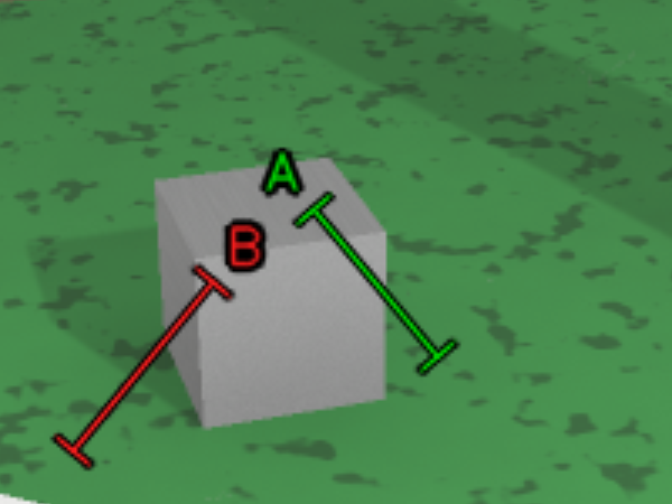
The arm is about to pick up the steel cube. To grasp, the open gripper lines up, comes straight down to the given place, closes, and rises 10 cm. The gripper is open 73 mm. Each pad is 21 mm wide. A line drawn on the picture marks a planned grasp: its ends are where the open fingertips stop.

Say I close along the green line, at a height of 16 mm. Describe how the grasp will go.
It's held firmly, and lifts cleanly.
